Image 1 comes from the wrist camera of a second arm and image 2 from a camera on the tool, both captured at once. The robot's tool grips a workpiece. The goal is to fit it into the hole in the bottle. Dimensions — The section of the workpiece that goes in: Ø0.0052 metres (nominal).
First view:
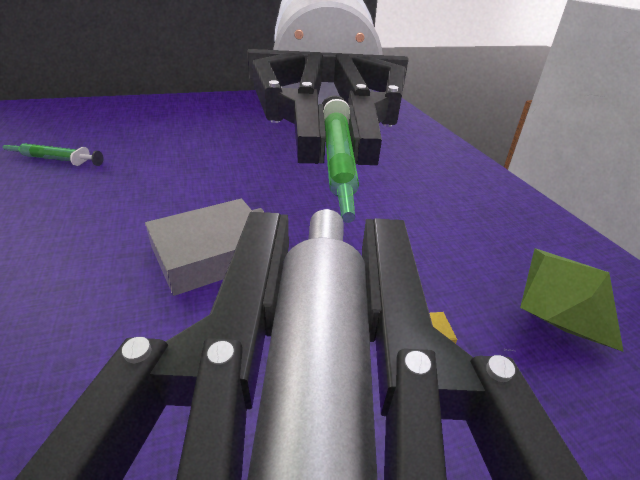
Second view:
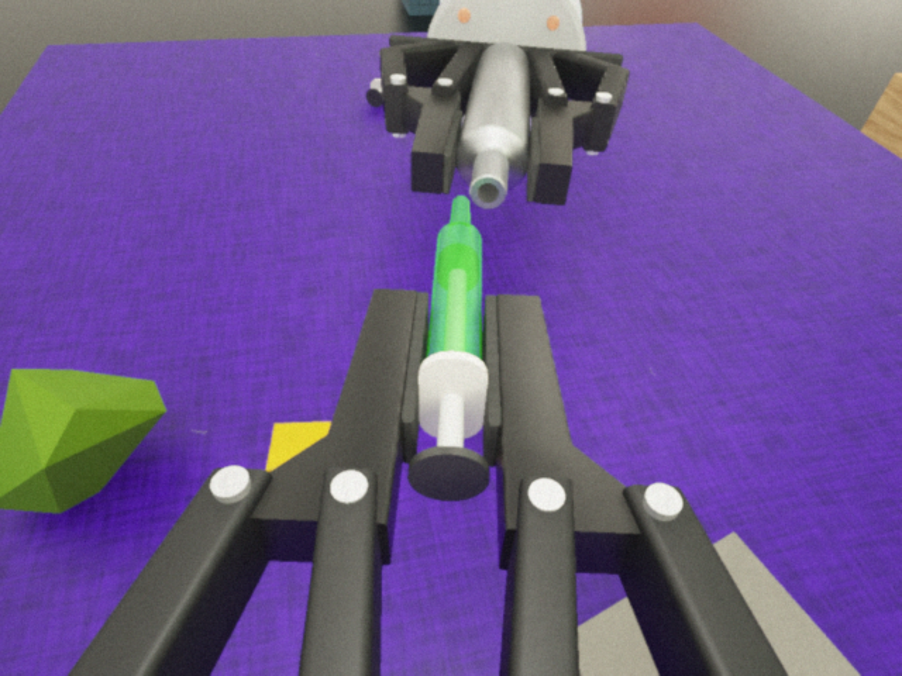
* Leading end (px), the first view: [348, 217]
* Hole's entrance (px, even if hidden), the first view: [326, 222]
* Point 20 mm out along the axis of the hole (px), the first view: [328, 184]
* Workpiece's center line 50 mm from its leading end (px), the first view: [338, 141]
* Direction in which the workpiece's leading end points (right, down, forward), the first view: [0.04, 0.66, -0.75]
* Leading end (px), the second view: [461, 203]
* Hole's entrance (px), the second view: [487, 193]
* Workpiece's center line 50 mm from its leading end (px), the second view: [455, 332]
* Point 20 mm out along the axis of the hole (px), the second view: [482, 233]
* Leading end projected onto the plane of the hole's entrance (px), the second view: [462, 195]
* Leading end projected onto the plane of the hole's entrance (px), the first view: [348, 226]
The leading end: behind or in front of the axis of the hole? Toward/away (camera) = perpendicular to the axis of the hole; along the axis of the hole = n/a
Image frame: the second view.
Behind
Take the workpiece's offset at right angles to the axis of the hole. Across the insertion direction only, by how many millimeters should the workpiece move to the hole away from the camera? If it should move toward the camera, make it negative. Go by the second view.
-1.7 mm
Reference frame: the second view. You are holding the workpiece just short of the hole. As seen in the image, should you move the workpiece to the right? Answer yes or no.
Yes
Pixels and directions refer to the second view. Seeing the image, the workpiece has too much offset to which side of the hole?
The left
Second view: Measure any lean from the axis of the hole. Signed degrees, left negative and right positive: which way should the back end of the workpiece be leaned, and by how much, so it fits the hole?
-4°
